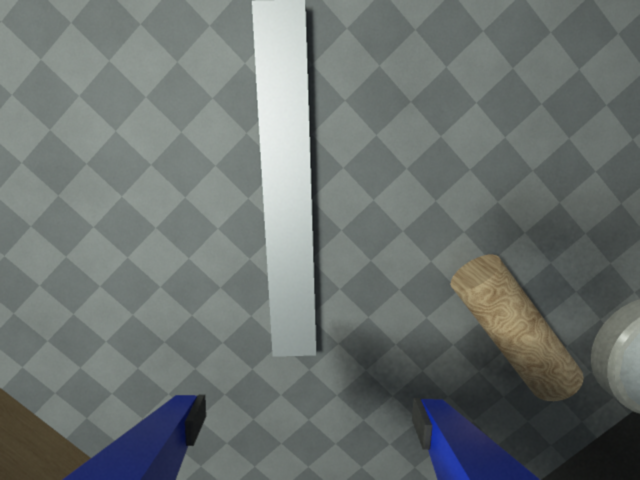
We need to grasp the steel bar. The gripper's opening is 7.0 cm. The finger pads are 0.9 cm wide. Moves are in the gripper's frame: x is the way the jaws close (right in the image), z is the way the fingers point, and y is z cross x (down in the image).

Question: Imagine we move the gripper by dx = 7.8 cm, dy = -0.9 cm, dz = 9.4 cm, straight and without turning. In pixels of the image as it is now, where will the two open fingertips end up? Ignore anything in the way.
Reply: (387, 291) and (506, 294)

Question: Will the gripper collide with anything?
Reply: No
